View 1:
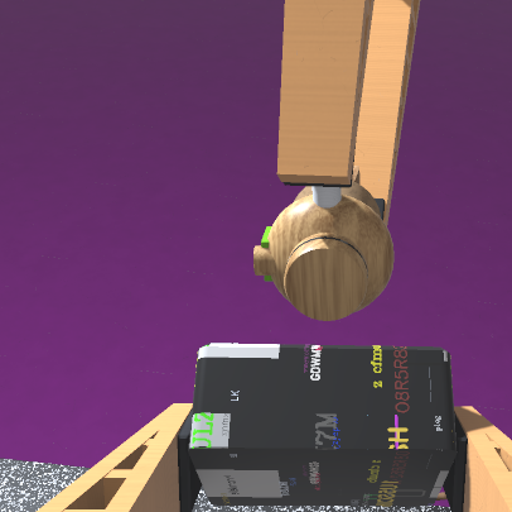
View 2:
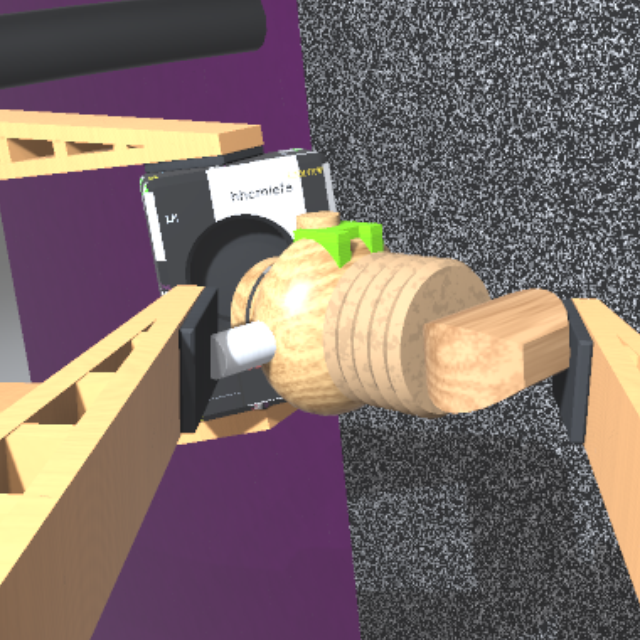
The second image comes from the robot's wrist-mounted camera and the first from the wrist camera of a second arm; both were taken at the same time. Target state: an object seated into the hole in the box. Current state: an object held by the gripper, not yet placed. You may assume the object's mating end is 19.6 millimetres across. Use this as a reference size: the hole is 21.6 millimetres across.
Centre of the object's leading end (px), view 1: (325, 285)
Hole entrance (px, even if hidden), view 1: (307, 376)
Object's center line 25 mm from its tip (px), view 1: (332, 243)
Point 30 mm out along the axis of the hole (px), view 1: (310, 261)
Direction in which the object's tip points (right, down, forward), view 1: [-0.01, 0.52, -0.85]
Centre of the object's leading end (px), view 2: (271, 309)
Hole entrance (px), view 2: (245, 271)
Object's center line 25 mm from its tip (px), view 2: (370, 326)
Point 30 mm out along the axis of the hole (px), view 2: (267, 297)
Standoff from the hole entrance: 24.0 mm
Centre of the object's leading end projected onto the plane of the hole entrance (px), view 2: (252, 288)
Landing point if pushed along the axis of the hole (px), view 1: (323, 378)

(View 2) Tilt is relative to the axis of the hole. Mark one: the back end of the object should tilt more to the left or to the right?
left

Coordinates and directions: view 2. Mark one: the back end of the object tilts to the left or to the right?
right

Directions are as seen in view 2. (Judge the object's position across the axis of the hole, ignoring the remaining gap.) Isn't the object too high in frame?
No

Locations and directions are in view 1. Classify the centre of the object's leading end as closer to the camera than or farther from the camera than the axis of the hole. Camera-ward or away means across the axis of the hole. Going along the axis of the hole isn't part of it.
Farther

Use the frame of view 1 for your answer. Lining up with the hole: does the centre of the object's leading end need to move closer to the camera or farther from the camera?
Closer
